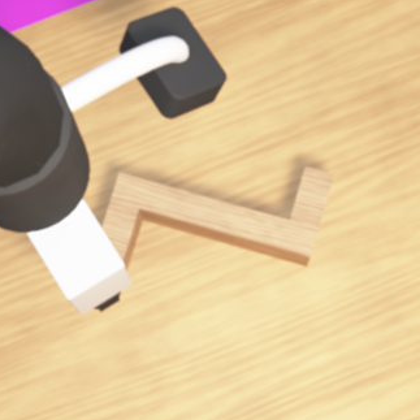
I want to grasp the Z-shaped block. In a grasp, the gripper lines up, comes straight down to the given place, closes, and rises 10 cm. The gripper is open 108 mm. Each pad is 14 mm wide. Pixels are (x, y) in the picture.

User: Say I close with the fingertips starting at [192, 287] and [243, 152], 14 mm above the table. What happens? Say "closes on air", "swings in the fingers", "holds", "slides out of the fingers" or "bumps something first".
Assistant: holds
